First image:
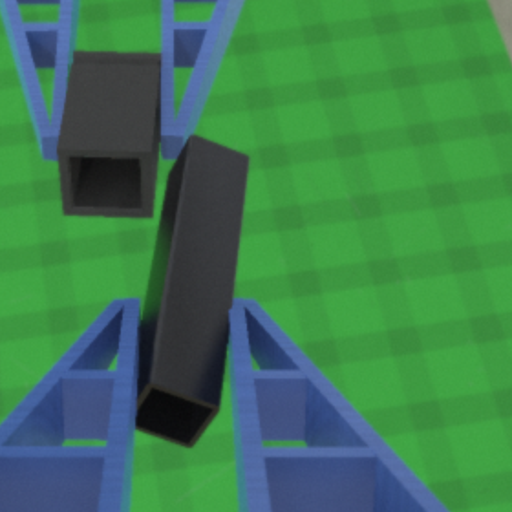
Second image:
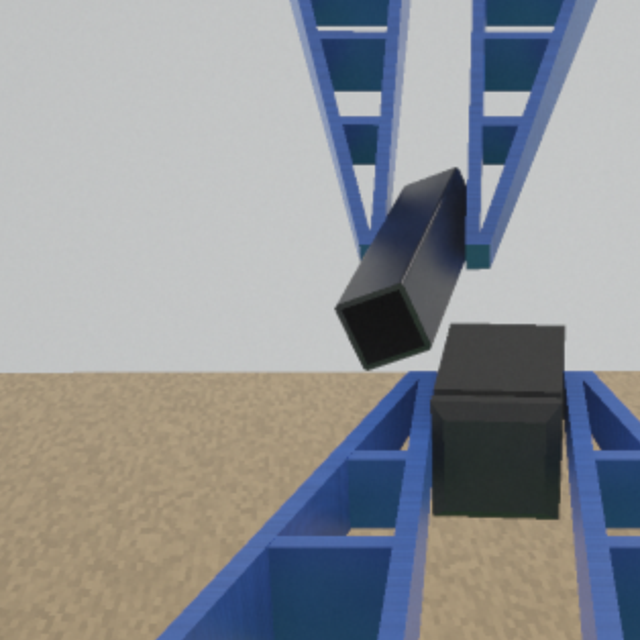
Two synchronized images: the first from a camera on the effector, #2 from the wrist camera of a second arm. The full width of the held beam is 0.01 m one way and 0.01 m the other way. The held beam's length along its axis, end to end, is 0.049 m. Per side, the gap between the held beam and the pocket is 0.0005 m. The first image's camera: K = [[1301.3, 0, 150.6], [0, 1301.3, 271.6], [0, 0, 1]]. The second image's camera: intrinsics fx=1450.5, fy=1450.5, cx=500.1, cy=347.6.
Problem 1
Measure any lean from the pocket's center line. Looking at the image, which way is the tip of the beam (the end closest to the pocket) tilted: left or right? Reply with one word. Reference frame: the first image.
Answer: right
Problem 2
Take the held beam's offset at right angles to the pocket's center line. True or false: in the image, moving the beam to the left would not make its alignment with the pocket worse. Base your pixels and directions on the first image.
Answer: True
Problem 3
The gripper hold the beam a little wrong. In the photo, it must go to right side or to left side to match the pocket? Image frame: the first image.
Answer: Left side
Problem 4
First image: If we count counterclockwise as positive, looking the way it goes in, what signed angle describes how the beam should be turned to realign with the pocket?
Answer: 22.4°
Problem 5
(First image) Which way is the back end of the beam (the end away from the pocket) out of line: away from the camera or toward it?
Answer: Toward it
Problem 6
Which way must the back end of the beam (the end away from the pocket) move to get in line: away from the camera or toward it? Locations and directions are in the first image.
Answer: Away from the camera
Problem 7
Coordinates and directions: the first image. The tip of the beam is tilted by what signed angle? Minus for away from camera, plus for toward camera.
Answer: -2.2°
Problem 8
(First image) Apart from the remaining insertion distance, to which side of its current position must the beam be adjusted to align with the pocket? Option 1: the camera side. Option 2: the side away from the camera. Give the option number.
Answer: 2
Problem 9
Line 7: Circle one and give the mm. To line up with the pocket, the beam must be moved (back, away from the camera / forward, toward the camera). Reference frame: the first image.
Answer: Back, away from the camera, 7 mm
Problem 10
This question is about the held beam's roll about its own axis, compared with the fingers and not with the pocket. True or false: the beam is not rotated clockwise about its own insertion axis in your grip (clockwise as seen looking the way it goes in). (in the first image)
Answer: False
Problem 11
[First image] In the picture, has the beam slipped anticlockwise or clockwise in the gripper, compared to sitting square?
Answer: clockwise
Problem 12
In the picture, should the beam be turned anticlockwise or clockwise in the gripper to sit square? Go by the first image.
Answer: anticlockwise
